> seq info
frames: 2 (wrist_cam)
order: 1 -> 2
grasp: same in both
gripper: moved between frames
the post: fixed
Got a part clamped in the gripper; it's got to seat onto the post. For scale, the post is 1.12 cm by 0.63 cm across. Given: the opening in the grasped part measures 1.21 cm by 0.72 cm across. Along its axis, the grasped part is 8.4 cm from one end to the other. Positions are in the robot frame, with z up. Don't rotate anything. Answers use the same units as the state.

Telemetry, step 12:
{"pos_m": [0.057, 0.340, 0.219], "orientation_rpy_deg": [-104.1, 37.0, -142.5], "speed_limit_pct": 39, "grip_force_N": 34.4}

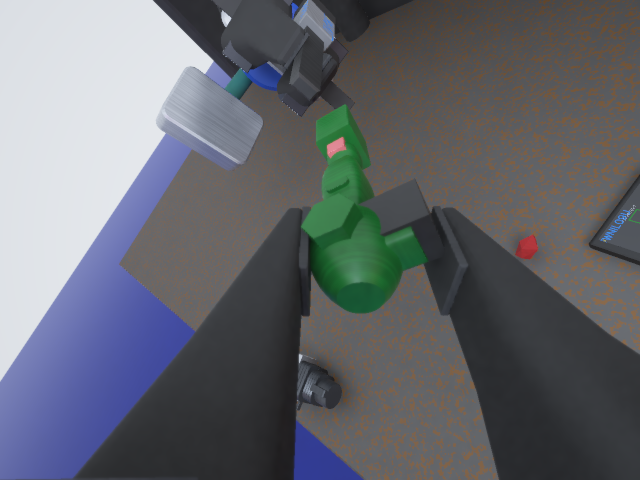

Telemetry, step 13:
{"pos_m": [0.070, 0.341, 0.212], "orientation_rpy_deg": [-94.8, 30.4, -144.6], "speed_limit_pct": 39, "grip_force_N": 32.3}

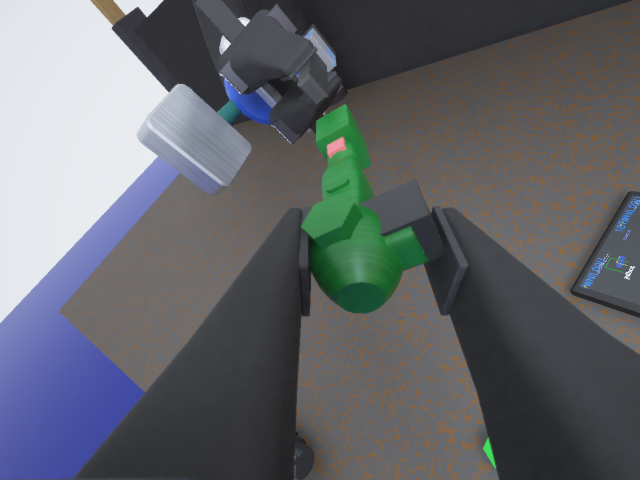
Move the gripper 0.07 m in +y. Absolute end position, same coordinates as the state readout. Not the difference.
[0.070, 0.411, 0.212]
